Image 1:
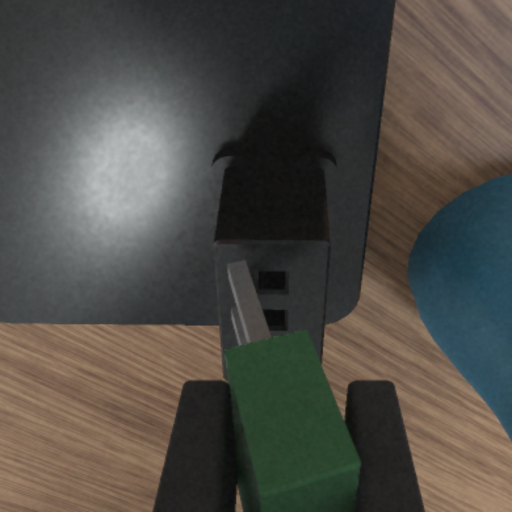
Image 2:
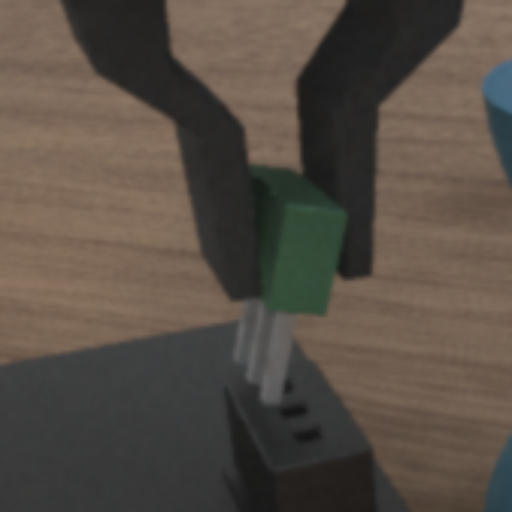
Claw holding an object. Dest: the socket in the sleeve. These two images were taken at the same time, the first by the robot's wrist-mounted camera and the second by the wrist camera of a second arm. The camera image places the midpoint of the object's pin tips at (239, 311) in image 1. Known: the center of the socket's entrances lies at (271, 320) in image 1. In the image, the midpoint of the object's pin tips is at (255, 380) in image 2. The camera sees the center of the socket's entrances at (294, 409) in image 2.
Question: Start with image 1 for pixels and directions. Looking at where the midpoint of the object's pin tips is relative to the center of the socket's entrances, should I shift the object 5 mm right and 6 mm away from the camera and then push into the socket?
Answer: No. Tilt the object's tail end 16° left and 4° away from the camera, pivoting on its tip. Then make that move, and push it straight in.
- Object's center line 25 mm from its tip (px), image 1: (293, 494)
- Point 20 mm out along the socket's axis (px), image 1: (268, 459)
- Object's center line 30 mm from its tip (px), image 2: (290, 189)
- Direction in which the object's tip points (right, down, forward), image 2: [-0.20, 0.89, 0.41]
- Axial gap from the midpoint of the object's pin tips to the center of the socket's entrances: 3 mm
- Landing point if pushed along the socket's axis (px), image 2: (257, 398)
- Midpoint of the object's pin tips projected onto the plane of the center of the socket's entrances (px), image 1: (241, 293)
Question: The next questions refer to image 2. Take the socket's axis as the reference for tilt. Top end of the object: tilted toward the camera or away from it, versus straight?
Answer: Away
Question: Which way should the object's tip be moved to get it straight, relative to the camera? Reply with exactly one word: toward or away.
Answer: away
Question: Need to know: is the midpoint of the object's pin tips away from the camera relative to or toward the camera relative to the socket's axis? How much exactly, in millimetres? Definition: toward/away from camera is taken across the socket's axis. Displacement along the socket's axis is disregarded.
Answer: Away, 5 mm
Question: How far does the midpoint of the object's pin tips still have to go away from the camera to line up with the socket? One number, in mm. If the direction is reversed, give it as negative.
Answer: -5
